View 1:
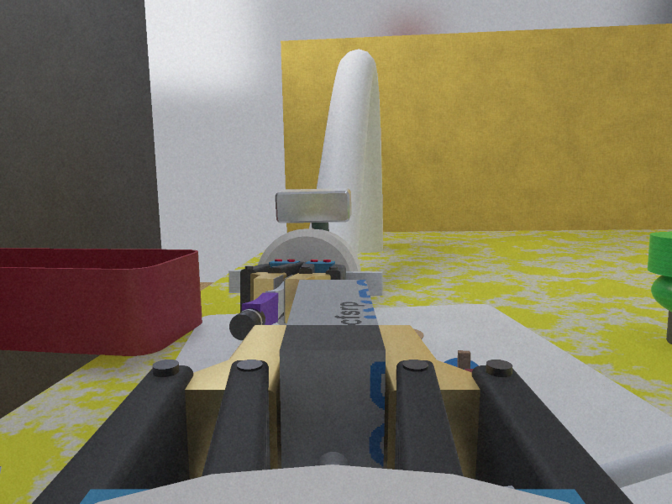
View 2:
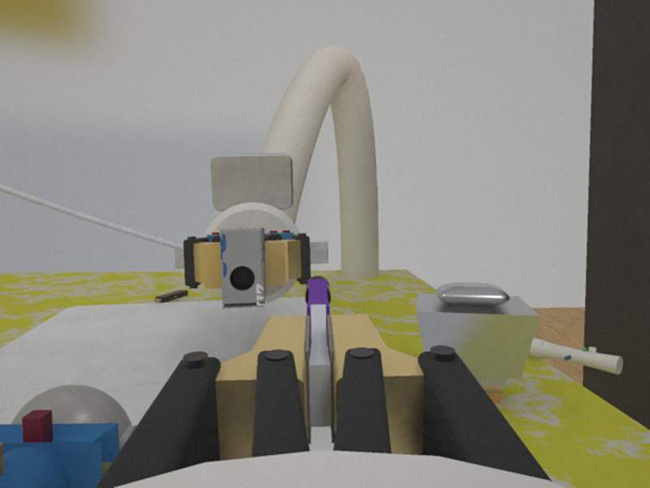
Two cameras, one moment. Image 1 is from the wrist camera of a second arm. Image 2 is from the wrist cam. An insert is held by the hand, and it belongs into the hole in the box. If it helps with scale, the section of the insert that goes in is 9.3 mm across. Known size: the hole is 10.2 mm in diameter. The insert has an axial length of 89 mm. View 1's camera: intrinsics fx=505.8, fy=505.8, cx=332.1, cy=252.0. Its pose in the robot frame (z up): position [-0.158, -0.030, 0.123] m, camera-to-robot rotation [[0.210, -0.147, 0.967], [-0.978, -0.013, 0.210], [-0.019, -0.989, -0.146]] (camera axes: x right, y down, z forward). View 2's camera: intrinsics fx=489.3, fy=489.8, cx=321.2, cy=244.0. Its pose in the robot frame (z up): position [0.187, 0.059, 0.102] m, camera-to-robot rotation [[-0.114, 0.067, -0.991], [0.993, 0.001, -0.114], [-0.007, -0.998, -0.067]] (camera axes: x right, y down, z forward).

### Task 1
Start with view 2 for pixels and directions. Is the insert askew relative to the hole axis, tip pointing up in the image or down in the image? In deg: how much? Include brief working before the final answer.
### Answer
Tip at (317, 287)
50 mm back along its center line: (318, 331)
If it were straight, that would be at (333, 308)
The difference has a component of 23.1 px down in the image
At about 3.45 px/mm, that's 23.1 / 3.45 = 6.7 mm
Its tail end leans asin(6.7 / 50) = 8° that way, so its tip points up in the image
=> 8° up
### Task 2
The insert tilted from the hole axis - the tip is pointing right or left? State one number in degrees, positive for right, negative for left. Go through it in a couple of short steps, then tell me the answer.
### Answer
Tip at (317, 287)
50 mm back along its center line: (318, 331)
If it were straight, that would be at (333, 308)
The difference has a component of 14.1 px left
At about 3.45 px/mm, that's 14.1 / 3.45 = 4.1 mm
Its tail end leans asin(4.1 / 50) = 5° that way, so its tip points right
=> 5
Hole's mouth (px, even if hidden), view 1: (332, 353)
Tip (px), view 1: (242, 327)
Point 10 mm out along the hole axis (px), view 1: (332, 341)
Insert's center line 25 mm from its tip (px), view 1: (259, 315)
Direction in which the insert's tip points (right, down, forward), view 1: [-0.09, 0.04, -1.00]
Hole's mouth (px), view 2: (242, 278)
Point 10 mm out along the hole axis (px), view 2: (240, 280)
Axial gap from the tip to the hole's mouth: 28.2 mm
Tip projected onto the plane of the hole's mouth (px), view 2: (312, 279)
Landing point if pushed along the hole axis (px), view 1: (224, 358)
